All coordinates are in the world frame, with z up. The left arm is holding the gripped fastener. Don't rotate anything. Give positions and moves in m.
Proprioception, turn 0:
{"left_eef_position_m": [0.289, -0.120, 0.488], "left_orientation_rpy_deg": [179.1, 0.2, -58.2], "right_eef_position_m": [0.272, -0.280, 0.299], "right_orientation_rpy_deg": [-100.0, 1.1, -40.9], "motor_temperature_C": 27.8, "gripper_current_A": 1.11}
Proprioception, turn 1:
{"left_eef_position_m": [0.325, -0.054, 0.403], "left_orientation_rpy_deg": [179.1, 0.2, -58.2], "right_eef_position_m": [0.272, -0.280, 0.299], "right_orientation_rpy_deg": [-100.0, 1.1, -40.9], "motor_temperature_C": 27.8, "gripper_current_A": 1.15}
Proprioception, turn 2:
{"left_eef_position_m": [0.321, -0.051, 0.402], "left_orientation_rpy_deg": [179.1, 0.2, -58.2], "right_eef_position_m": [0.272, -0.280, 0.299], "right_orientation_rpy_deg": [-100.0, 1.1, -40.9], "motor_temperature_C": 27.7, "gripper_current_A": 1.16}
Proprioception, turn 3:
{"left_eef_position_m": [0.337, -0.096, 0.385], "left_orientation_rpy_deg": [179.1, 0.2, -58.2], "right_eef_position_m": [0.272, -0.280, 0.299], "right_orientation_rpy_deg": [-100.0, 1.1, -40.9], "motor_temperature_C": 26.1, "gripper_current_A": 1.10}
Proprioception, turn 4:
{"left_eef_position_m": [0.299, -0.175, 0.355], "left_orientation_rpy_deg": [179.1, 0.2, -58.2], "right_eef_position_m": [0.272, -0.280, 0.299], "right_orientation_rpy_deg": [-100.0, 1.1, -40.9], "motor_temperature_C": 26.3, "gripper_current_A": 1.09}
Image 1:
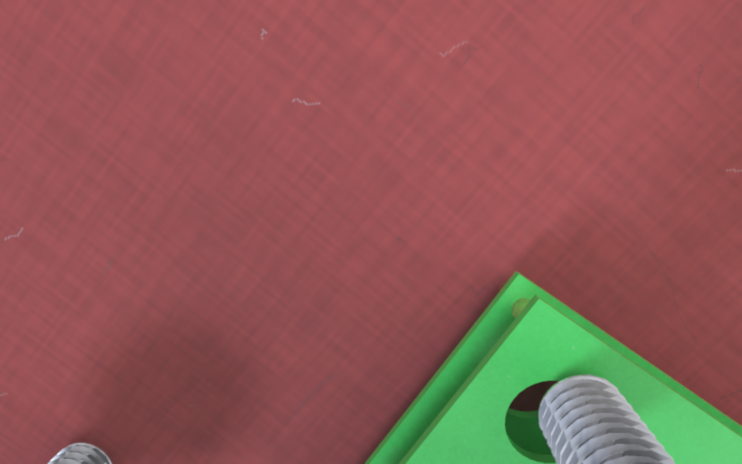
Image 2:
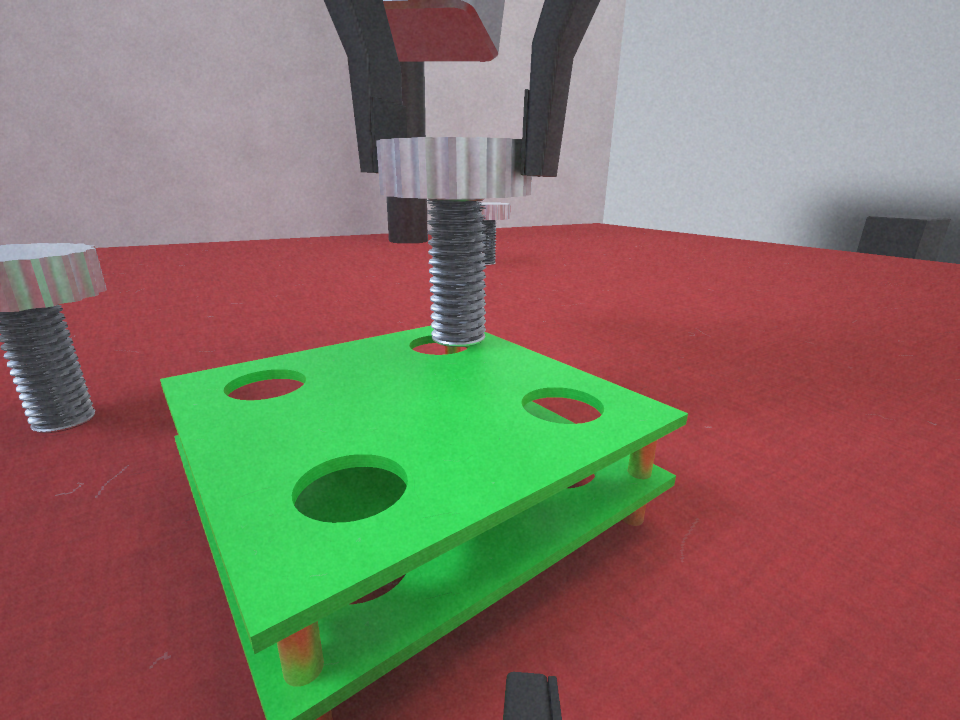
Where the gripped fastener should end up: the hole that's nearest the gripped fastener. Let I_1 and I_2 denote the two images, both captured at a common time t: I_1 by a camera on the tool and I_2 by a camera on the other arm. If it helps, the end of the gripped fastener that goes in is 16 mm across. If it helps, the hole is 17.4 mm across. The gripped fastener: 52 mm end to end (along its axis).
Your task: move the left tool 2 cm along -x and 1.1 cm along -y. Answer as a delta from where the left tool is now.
[-0.020, -0.011, 0.000]

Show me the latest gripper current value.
1.09 A

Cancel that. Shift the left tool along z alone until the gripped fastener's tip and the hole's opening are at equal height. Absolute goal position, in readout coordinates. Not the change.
[0.299, -0.175, 0.354]
